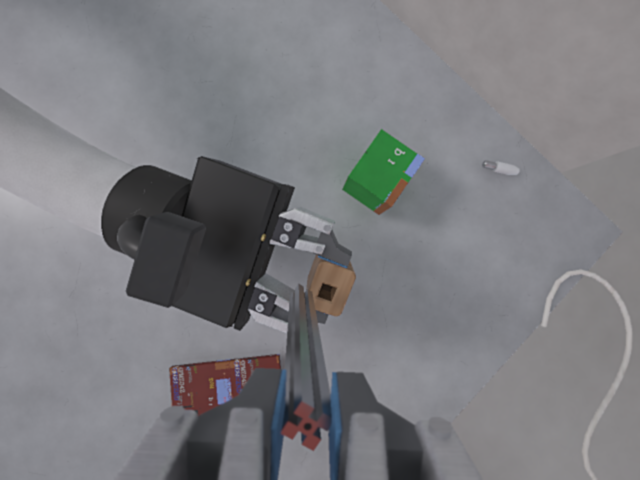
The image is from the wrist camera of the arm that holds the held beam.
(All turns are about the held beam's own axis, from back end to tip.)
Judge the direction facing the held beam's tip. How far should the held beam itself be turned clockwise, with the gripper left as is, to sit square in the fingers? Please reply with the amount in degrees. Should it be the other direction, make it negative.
30
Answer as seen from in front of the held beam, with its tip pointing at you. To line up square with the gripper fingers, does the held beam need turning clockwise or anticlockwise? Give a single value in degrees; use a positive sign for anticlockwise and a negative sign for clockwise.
-30
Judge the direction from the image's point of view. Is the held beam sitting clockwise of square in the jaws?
yes
